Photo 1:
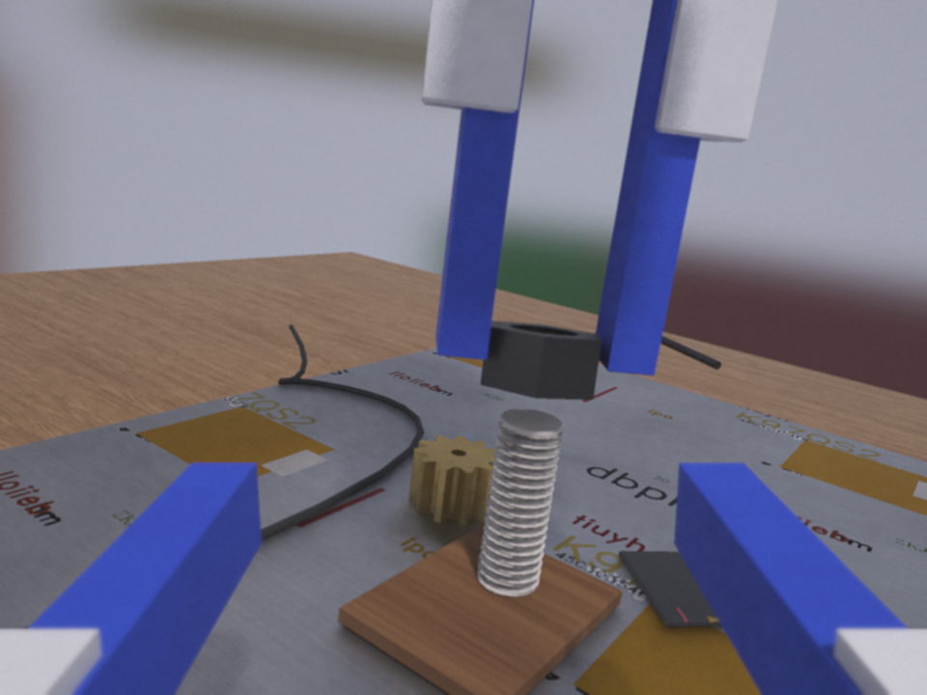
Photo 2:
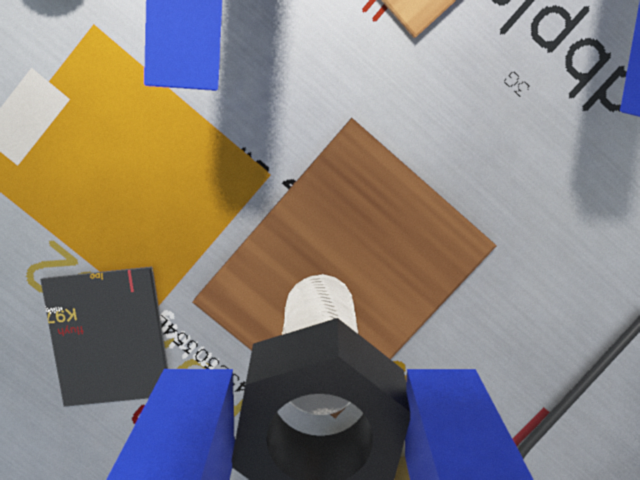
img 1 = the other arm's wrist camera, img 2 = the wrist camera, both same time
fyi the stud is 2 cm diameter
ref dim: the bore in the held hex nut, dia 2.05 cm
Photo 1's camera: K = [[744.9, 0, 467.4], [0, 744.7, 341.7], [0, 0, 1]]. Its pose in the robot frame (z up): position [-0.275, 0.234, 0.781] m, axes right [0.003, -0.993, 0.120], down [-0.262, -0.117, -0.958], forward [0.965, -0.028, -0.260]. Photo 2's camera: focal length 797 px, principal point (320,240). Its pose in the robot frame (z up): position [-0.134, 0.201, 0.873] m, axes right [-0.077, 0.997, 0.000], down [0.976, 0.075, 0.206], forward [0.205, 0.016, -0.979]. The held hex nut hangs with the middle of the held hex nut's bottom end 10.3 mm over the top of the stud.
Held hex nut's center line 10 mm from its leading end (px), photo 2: (320,420)
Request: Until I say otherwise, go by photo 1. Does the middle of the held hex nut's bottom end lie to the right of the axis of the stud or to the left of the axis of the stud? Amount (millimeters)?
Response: 0.0 mm
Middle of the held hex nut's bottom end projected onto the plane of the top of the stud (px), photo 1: (531,419)
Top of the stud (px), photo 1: (531,419)
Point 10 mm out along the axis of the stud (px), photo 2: (320,393)
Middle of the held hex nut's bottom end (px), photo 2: (320,394)
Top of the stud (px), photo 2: (320,376)
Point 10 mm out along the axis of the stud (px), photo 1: (536,387)
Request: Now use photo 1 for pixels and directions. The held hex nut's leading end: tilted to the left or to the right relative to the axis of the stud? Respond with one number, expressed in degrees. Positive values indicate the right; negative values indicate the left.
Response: 1
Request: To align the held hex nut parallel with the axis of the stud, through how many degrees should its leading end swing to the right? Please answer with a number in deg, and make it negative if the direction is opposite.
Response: -1
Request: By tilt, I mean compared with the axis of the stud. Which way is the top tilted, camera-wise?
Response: Away from the camera.
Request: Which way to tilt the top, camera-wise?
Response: Toward the camera.
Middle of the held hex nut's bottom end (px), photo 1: (536,387)
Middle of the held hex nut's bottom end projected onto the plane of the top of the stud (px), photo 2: (320,376)
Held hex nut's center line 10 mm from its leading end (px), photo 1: (541,353)
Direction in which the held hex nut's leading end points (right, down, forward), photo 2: [0.01, -0.34, 0.94]
